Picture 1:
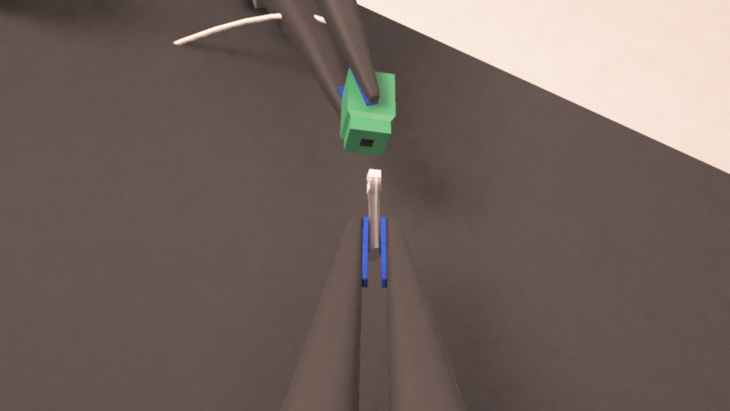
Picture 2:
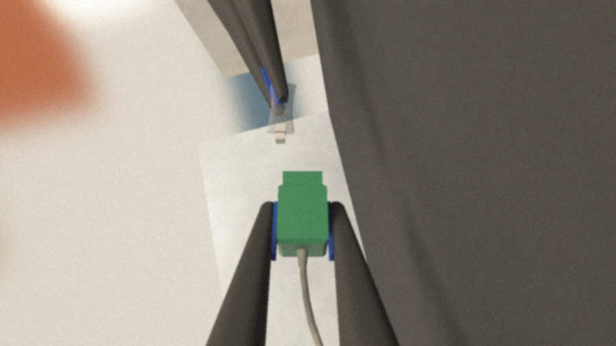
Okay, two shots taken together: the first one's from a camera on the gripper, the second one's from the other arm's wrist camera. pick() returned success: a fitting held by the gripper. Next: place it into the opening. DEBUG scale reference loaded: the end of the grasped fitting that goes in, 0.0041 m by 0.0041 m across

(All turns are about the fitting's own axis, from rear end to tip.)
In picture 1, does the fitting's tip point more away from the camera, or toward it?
away
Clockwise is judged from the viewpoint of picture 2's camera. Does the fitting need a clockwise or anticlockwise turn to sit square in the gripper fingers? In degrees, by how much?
11° clockwise
